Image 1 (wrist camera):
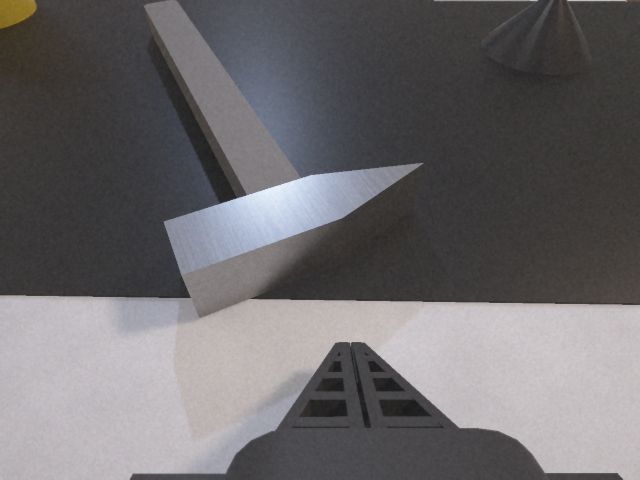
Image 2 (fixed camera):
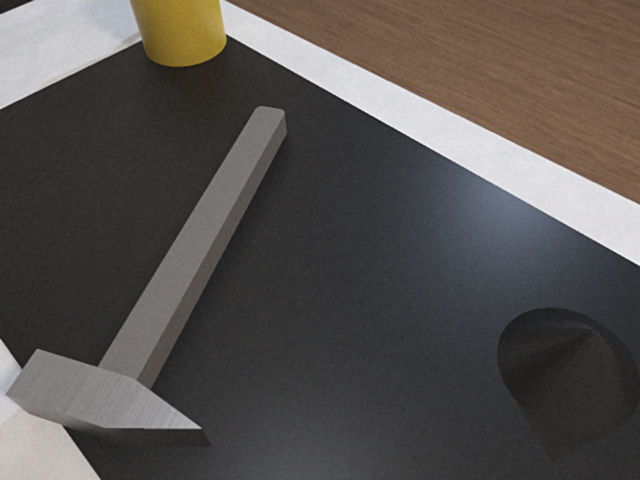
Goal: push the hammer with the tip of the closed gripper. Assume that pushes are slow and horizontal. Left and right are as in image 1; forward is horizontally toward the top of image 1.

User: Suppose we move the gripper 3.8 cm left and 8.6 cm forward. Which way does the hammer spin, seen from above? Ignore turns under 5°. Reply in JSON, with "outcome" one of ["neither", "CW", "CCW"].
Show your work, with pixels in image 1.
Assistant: The push goes from (349, 351) to (261, 184).
In image 1, it goes mostly up.
The center of mass is at (272, 206). Projected to the push's height, it's at (273, 211).
The push's line passes through the center of mass.
Pushing up, through the center of mass, slides it with almost no turn.
Answer: {"outcome": "neither"}
